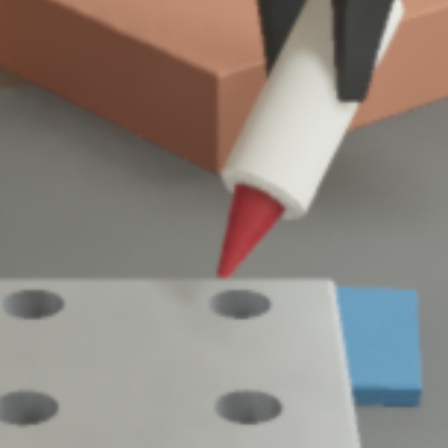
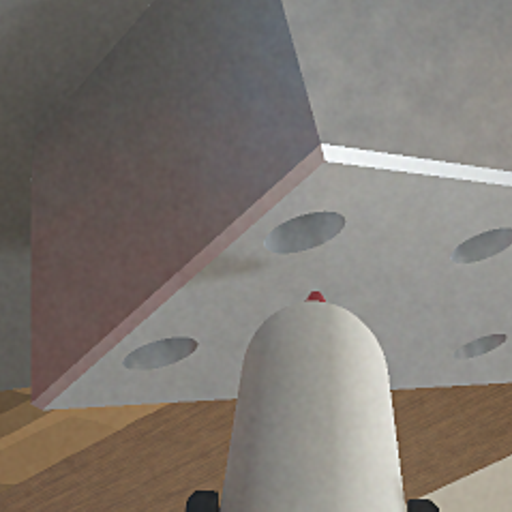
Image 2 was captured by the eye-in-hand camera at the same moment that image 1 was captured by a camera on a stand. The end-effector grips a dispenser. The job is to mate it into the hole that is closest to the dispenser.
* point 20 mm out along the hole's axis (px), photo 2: (349, 418)
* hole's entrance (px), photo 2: (305, 233)
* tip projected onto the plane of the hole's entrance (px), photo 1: (221, 310)
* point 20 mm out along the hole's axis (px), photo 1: (241, 199)
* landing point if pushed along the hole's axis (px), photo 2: (303, 246)
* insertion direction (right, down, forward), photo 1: [-0.03, 0.82, 0.58]
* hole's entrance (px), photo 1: (239, 304)
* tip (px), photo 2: (315, 299)
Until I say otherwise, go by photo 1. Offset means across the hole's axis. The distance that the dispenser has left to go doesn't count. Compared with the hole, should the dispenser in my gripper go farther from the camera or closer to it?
It should go farther from the camera.
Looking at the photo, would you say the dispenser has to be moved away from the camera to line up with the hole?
Yes
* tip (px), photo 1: (221, 277)
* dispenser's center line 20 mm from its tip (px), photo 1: (270, 177)
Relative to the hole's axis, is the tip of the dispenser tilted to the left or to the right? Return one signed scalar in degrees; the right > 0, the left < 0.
-24.9
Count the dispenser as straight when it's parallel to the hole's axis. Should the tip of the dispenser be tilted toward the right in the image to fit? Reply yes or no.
yes
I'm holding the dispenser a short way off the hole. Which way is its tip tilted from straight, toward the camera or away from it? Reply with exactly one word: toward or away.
toward
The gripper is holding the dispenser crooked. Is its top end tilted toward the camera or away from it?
away
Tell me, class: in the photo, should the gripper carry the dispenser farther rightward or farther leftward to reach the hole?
It should carry it farther rightward.
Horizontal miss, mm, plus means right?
-3.3 mm
